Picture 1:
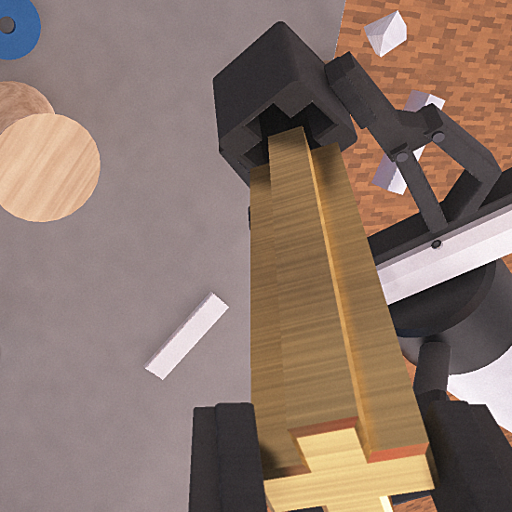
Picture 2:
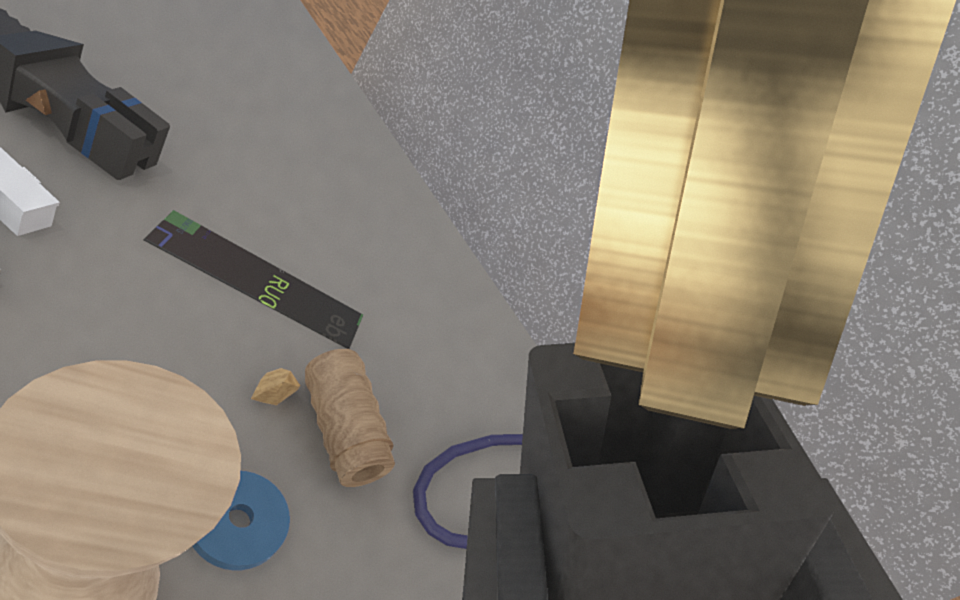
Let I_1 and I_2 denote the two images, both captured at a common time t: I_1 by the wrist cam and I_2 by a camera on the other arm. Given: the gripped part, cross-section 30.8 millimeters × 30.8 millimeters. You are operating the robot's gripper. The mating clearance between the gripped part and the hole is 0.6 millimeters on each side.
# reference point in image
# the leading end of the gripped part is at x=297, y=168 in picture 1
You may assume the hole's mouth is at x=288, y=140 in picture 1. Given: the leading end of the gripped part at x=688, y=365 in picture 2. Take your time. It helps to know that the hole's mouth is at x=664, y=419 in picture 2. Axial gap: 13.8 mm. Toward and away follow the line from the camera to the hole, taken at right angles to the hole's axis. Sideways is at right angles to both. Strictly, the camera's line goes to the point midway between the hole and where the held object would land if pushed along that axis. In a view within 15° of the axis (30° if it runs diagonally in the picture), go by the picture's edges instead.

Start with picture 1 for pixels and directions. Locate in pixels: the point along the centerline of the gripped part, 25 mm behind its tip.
x=303, y=204
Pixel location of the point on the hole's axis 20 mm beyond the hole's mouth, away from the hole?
x=296, y=177
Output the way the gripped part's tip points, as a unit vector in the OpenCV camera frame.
[0.08, -0.54, 0.84]
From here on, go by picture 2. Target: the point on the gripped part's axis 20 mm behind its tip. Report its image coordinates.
x=721, y=227
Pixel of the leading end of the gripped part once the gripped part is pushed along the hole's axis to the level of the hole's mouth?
x=669, y=430
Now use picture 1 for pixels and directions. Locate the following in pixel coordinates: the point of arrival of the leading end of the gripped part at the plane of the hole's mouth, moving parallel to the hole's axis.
x=291, y=143
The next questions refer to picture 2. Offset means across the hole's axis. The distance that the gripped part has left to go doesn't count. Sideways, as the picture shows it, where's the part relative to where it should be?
Too far right
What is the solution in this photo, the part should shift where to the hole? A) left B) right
A
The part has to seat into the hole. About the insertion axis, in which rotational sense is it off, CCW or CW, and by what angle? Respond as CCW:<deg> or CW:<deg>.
CW:24
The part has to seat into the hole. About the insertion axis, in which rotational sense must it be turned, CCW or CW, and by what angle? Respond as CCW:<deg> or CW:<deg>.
CCW:24
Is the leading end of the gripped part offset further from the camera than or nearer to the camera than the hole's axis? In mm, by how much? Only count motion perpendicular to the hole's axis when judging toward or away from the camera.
Nearer, 1.8 mm
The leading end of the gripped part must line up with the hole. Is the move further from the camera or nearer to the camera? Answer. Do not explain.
Further
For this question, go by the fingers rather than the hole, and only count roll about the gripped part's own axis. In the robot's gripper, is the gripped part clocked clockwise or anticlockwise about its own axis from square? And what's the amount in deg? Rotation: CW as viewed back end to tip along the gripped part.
Anticlockwise, 22 degrees
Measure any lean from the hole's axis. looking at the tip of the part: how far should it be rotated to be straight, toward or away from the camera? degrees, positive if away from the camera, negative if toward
+16°
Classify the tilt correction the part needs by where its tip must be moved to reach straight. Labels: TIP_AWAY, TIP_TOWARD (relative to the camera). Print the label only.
TIP_AWAY
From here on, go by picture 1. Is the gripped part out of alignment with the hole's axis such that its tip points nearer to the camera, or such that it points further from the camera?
Further
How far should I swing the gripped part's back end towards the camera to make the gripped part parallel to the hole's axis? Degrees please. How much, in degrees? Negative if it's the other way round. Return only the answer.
-16
